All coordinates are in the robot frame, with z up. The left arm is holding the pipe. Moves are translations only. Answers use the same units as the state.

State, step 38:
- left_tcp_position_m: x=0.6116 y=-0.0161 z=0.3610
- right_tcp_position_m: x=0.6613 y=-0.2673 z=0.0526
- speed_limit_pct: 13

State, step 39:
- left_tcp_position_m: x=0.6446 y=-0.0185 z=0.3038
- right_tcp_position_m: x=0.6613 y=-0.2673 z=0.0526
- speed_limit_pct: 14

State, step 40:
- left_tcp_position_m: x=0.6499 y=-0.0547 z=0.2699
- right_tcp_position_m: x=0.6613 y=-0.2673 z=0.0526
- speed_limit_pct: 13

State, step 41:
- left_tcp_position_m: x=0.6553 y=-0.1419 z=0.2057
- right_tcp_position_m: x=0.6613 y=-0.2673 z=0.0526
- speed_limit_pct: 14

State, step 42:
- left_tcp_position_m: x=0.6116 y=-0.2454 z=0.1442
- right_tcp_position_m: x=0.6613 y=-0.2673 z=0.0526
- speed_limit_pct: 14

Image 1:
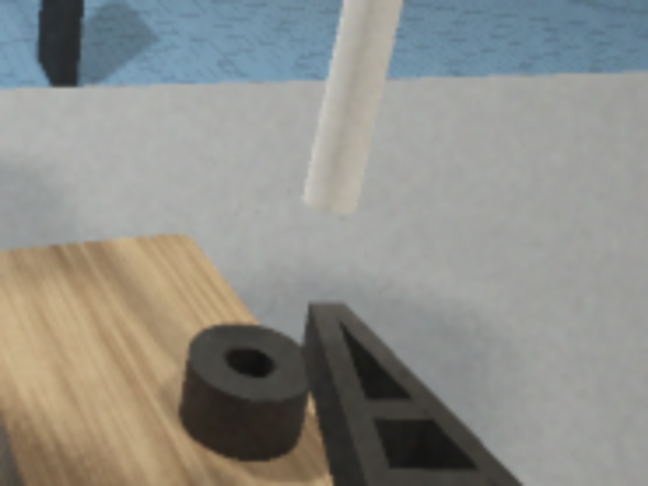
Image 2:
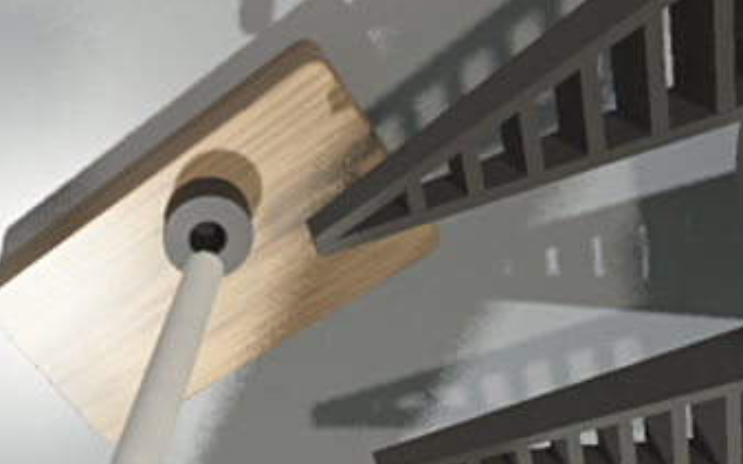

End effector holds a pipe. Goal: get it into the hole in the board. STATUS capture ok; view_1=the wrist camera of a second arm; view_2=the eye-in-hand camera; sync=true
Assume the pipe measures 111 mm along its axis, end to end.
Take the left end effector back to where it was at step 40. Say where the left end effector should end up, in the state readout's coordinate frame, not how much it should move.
x=0.6499 y=-0.0547 z=0.2699
